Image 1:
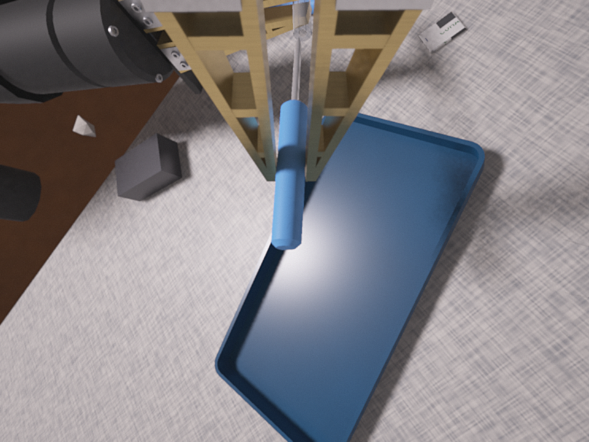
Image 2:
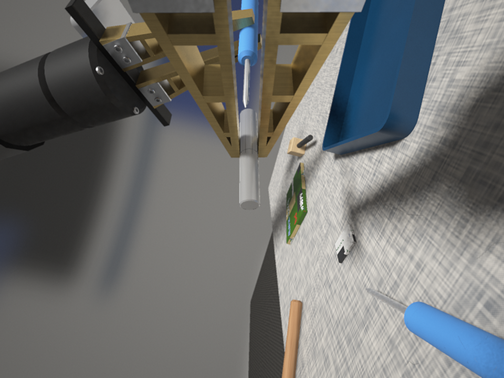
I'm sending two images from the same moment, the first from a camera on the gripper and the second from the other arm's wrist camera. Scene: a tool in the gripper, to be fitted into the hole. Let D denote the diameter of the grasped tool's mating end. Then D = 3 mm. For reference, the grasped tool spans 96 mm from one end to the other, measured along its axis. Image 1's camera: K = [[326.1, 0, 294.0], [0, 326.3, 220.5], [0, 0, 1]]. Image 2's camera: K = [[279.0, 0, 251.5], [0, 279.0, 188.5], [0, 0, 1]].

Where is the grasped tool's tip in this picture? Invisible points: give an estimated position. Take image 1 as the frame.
x=298, y=38
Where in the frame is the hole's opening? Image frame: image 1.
x=302, y=33
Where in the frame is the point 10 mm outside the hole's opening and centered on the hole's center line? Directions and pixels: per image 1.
x=303, y=49
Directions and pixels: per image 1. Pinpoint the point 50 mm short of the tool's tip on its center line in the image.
x=292, y=135
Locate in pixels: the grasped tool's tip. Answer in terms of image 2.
x=245, y=107
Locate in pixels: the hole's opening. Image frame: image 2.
x=248, y=115
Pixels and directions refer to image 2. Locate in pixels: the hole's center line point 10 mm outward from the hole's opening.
x=248, y=101
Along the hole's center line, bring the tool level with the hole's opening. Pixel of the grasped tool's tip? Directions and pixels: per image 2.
x=245, y=112
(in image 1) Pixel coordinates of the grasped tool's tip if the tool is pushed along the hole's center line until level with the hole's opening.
x=298, y=31
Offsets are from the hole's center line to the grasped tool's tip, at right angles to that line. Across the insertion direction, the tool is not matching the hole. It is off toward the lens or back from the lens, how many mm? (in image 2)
Toward the lens, 1.5 mm.
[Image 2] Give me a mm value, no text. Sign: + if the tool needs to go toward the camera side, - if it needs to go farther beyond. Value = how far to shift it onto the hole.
-1.5
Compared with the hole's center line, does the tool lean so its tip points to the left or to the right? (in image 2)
left
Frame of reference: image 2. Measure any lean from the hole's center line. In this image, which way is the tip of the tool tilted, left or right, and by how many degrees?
Left, 2 degrees
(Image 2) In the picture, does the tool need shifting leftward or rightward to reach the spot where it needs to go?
It needs shifting rightward.
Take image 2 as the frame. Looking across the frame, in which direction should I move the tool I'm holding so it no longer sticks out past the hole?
To the right.
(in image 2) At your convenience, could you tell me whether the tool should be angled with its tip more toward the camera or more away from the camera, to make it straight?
Toward
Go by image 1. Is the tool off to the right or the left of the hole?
It's off to the left.
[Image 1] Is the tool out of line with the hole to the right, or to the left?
left
